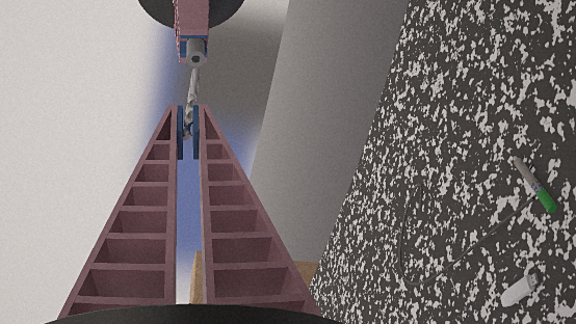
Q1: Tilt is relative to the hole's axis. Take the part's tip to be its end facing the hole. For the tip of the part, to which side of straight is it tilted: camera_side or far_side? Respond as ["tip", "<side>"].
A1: ["tip", "far_side"]
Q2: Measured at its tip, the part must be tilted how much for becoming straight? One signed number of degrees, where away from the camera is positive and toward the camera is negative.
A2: -8°
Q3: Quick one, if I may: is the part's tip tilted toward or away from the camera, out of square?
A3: Away
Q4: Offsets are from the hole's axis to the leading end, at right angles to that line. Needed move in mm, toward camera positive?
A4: 1.6 mm
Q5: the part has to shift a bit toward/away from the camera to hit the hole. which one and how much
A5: toward, 1.6 mm
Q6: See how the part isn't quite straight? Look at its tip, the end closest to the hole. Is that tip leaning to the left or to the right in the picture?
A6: Right
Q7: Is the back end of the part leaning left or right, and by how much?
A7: Left, 4°
